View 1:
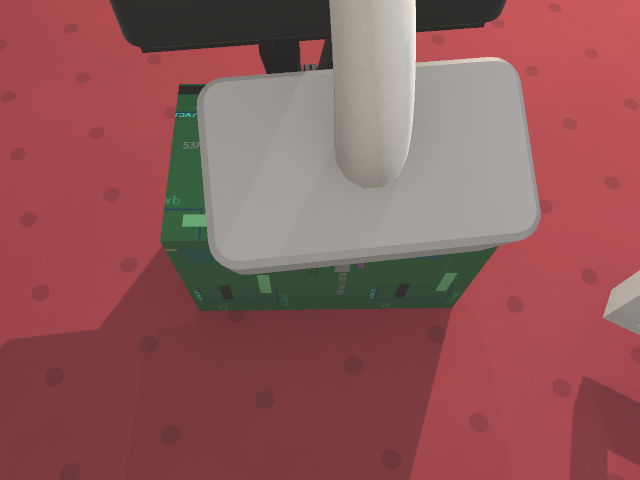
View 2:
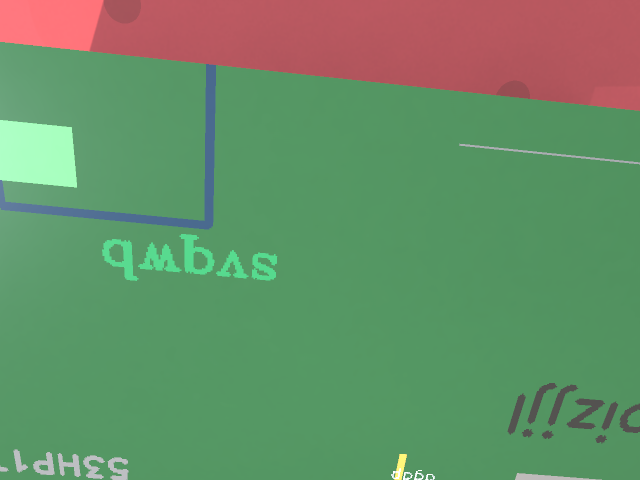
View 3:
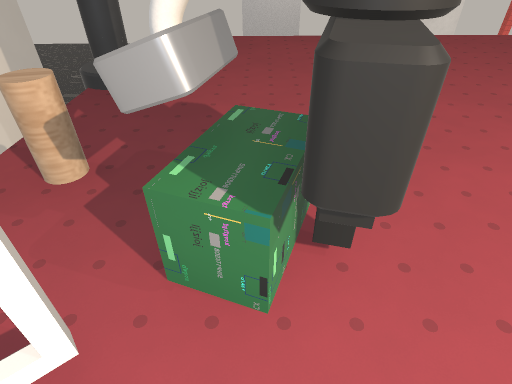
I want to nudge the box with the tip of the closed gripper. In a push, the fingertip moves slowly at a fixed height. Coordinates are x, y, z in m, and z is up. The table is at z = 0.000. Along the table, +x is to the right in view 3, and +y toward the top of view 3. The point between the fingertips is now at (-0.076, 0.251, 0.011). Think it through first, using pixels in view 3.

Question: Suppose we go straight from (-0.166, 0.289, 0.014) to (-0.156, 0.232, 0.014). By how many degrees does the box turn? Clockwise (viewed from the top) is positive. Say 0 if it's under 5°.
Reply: Center of mass: (249, 194)
Path: (186, 192) to (186, 258)
Looking along the push, its line passes 0.038 m right of the center of mass.
Pushing on the right turns it counterclockwise.
Answer: -20
